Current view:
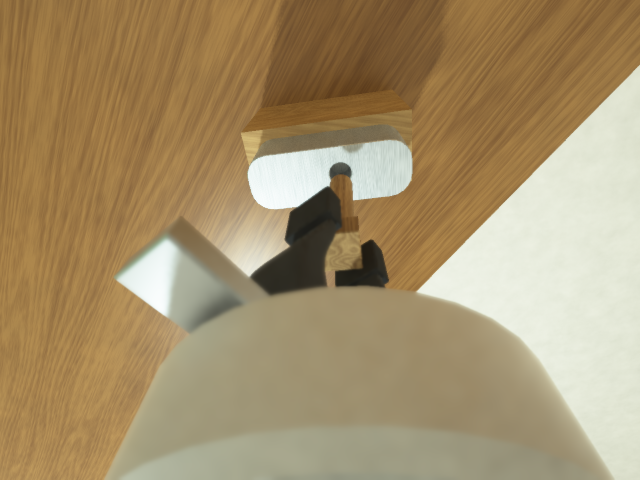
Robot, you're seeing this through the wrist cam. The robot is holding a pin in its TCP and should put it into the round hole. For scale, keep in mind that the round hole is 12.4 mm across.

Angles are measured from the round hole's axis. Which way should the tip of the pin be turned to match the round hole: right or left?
Left
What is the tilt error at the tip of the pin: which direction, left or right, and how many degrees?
Right, 2°
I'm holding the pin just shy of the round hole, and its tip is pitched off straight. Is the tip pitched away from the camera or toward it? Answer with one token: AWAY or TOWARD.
AWAY
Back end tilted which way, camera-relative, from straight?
Toward the camera.
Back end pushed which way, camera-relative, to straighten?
Away from the camera.
